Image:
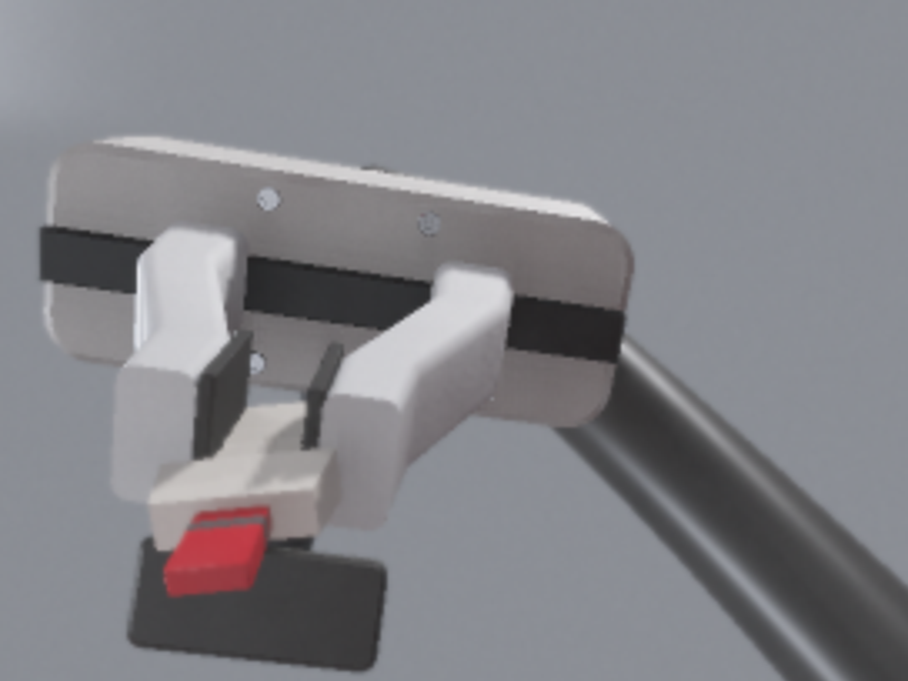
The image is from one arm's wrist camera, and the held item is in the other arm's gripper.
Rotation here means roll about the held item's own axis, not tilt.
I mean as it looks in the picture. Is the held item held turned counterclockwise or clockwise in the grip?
Counterclockwise
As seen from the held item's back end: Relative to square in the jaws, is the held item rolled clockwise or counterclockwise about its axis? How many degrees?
Clockwise, 13°
